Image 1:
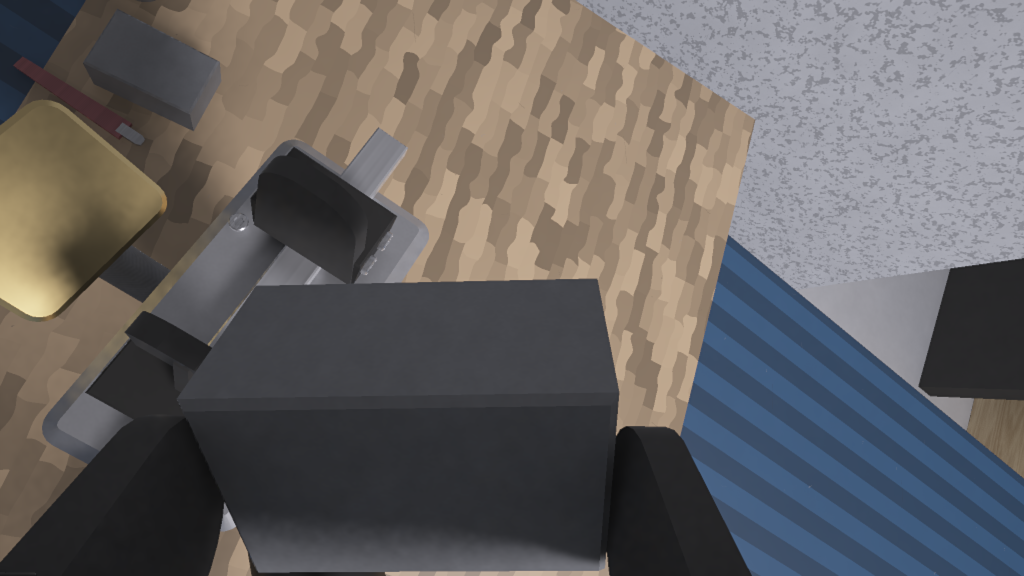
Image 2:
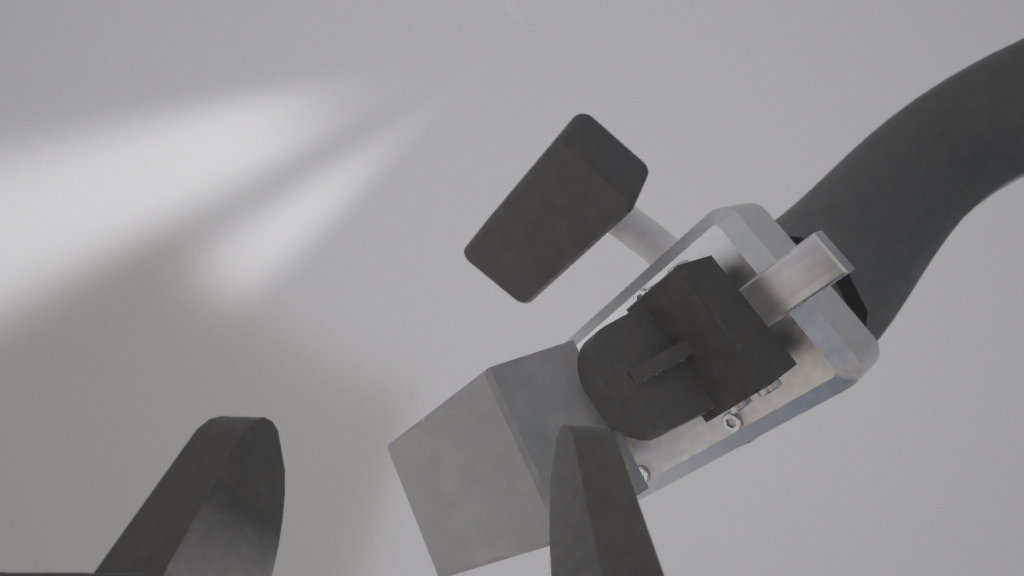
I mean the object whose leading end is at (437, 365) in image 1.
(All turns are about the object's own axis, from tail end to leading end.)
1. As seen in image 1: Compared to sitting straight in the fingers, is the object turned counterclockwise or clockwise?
Counterclockwise
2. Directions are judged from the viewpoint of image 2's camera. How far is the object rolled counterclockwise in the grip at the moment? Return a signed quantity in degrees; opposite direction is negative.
-6.2
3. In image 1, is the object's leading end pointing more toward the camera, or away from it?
Away
